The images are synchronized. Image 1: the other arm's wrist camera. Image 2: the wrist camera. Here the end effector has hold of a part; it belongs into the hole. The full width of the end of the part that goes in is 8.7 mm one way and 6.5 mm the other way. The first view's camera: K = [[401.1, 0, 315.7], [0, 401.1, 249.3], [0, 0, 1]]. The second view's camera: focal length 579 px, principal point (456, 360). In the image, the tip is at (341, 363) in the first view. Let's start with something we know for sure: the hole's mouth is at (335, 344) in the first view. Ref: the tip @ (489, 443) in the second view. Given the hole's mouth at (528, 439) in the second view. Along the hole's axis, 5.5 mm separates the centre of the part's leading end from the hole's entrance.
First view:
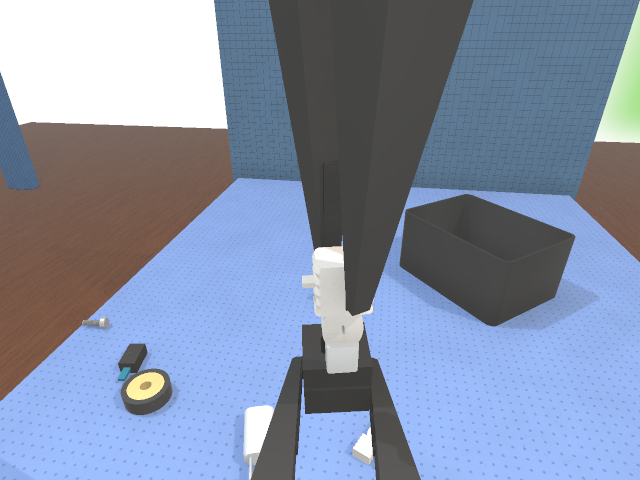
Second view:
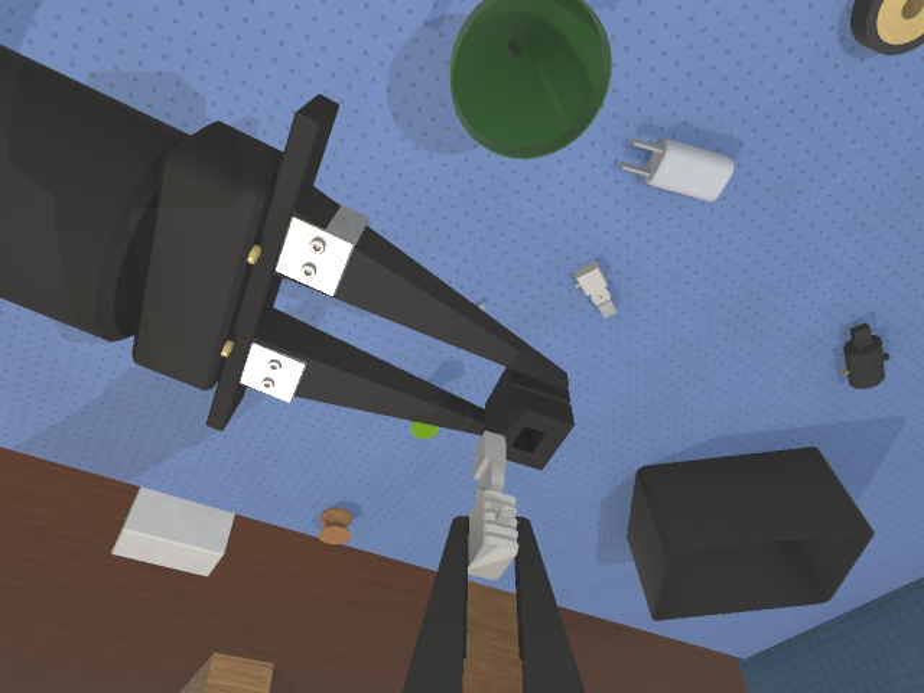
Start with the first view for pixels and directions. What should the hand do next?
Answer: Move the part 1.9 mm to the left and 12.3 mm away from the viewer. Then push it straight in.
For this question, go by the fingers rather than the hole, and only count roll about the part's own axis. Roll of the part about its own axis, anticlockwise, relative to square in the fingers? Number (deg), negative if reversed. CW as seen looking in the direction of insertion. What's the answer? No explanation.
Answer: -22
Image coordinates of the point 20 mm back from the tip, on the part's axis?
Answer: (342, 313)
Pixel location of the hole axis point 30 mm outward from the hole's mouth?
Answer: (336, 270)
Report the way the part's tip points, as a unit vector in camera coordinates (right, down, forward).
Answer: [0.02, 0.82, 0.57]
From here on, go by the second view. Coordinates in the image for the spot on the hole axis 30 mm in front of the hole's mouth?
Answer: (536, 524)
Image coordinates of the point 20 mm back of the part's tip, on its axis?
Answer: (490, 499)
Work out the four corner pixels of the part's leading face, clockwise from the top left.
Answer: (484, 430), (505, 436), (494, 455), (474, 449)
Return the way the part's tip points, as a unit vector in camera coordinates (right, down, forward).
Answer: [0.04, -0.62, 0.79]
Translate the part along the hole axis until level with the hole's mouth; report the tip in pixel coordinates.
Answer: (489, 429)
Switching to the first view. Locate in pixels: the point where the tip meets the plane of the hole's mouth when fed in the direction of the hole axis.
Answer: (340, 376)
